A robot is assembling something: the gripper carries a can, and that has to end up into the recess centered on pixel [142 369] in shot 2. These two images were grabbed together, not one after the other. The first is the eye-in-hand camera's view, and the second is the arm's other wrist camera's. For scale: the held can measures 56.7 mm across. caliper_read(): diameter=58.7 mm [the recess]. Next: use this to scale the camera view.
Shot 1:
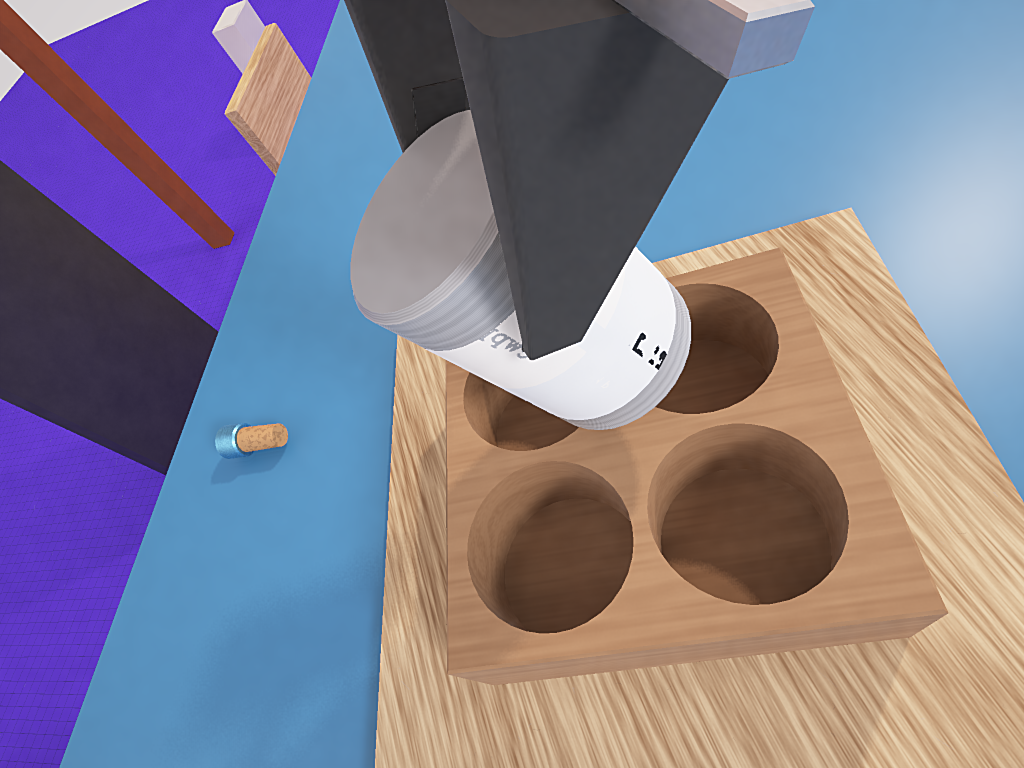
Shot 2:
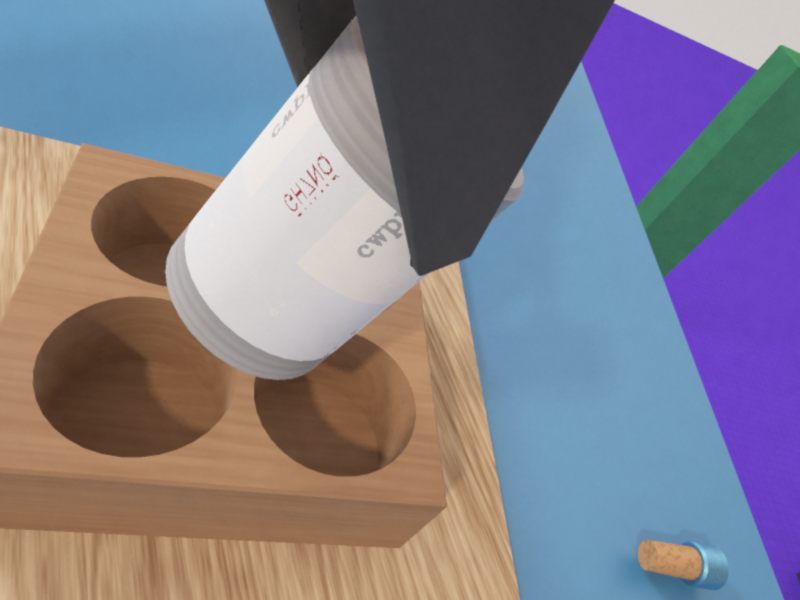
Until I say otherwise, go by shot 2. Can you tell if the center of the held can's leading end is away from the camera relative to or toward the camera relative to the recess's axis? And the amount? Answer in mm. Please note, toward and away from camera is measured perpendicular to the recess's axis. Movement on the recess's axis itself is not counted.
Away, 13.3 mm
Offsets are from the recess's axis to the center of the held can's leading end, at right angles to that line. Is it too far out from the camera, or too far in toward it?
Too far out from the camera, 13.3 mm.
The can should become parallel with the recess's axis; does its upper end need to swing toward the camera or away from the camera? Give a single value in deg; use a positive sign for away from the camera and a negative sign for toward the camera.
-4
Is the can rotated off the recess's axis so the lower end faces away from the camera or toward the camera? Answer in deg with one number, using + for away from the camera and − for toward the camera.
-4
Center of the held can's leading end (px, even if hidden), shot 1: (613, 351)
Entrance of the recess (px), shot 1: (693, 344)
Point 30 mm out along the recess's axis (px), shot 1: (686, 294)
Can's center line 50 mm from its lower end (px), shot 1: (520, 283)
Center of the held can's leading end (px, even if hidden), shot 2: (250, 302)
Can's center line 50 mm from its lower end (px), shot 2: (351, 200)
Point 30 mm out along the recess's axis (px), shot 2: (148, 312)
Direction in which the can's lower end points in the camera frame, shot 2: [-0.67, 0.55, 0.50]
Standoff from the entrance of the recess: 26.8 mm
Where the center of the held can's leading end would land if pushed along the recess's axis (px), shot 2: (236, 349)
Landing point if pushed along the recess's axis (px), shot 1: (626, 390)
